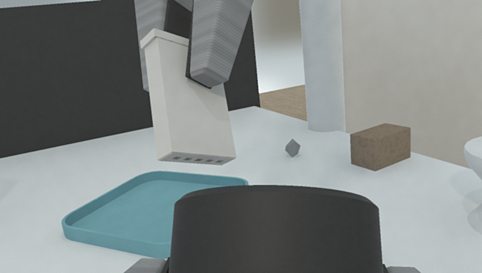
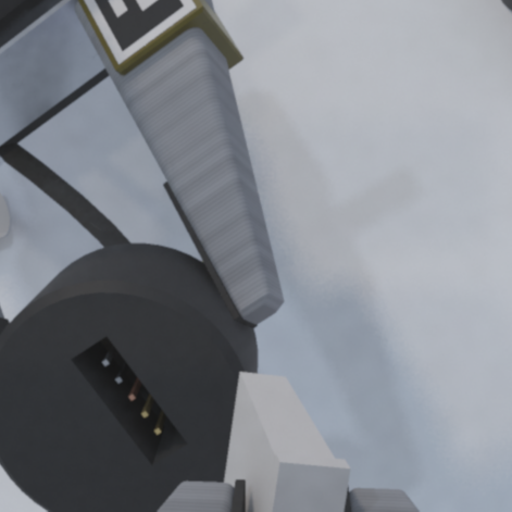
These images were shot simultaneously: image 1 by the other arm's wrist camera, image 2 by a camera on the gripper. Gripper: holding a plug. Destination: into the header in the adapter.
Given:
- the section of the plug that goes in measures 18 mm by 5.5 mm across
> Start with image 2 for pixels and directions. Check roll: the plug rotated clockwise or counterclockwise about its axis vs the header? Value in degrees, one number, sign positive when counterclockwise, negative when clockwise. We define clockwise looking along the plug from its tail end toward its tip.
-43
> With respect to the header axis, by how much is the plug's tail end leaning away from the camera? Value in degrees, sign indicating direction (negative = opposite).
-9
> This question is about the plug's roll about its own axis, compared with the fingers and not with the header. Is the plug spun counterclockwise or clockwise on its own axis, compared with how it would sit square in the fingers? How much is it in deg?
8° clockwise
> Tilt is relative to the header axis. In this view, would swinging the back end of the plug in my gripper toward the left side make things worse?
No
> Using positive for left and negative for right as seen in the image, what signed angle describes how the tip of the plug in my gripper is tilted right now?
8°
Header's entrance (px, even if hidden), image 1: (258, 202)
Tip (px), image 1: (198, 159)
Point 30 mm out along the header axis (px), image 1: (261, 60)
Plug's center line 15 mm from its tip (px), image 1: (189, 98)
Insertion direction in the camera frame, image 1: [-0.03, 0.95, -0.31]
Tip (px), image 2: (251, 446)
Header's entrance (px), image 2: (129, 402)
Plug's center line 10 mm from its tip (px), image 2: (264, 480)
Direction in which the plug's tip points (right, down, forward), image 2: [-0.10, -0.13, 0.99]
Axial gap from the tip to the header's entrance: 10.8 mm
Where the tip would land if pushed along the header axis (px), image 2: (255, 407)
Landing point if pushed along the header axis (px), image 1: (195, 208)
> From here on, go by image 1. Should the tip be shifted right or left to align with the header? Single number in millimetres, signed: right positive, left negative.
12.5
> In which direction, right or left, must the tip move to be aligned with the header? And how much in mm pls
12.5 mm right
